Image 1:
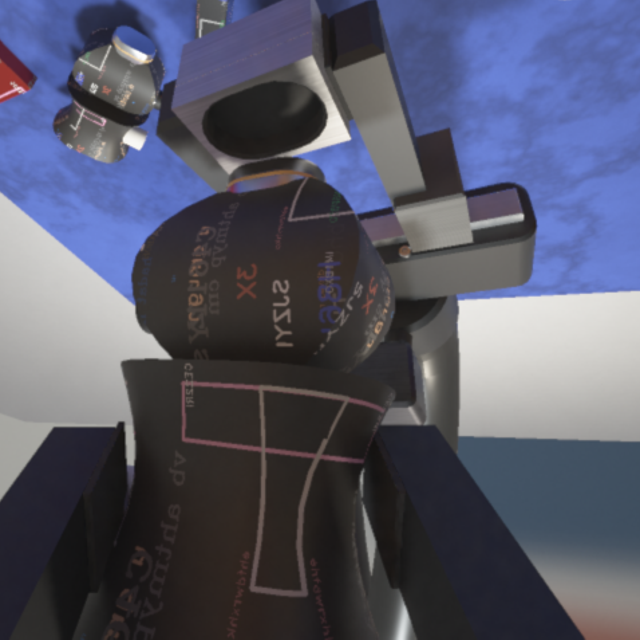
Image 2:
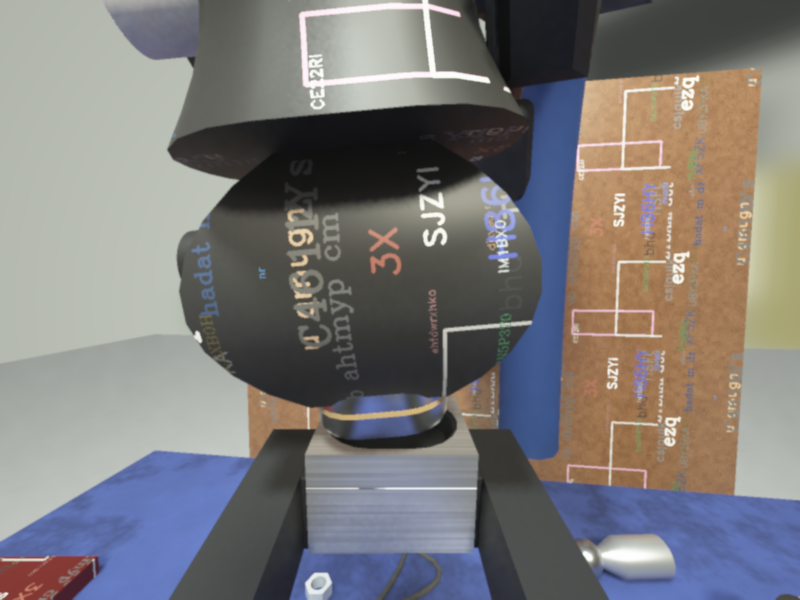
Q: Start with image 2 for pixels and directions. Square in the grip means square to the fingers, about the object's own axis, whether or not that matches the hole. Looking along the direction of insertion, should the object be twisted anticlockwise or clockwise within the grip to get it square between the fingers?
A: clockwise
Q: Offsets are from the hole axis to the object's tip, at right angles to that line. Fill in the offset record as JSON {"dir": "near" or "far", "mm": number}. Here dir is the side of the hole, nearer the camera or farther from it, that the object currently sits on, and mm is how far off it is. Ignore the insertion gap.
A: {"dir": "near", "mm": 11.8}
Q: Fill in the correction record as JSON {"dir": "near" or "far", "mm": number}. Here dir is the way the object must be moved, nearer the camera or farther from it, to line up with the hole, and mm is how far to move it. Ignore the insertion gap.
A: {"dir": "far", "mm": 11.8}
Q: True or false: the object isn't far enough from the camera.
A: True
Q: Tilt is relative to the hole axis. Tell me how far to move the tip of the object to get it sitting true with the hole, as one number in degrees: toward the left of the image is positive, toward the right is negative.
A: 6°
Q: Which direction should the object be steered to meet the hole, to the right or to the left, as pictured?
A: It should be steered to the right.
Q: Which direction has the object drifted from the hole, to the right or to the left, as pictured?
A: It has drifted to the left.
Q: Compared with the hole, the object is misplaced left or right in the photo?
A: Left
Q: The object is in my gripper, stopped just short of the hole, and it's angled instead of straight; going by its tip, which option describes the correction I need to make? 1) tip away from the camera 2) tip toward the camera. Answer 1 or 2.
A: 2
